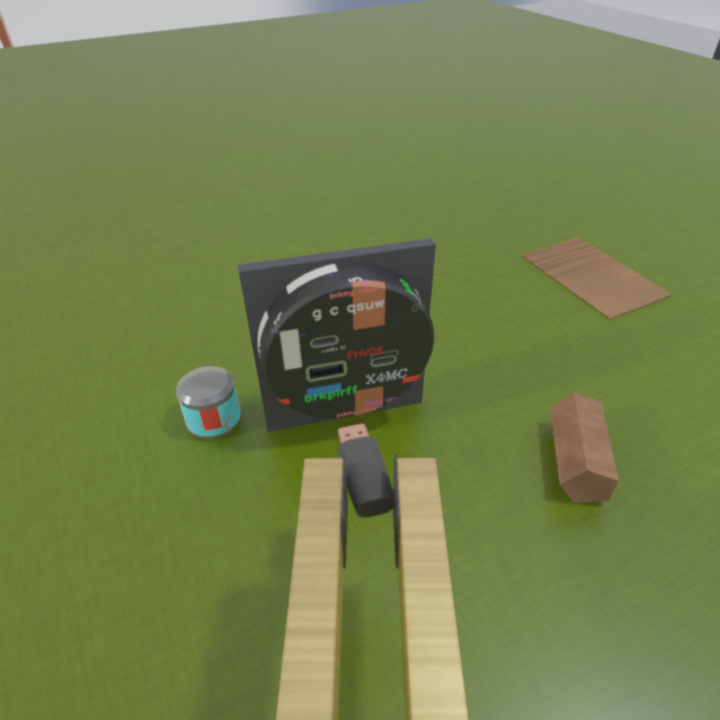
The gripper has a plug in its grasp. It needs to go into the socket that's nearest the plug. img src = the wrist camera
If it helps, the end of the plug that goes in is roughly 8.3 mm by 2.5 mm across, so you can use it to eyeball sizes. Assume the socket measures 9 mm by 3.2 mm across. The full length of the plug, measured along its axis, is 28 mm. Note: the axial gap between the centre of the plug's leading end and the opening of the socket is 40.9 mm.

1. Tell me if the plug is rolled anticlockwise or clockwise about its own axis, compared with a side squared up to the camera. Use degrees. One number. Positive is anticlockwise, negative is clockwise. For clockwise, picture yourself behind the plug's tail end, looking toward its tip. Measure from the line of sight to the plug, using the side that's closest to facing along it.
-10

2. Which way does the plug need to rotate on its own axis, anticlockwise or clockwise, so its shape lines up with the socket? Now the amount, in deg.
0 deg

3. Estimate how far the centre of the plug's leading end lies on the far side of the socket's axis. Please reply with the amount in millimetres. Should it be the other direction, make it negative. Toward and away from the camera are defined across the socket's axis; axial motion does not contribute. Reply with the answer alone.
-0.2
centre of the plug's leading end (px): [351, 428]
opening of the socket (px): [324, 341]
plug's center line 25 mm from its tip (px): [373, 499]
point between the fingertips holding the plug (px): [370, 480]
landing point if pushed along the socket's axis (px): [324, 341]
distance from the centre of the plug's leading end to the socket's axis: 0.2 mm
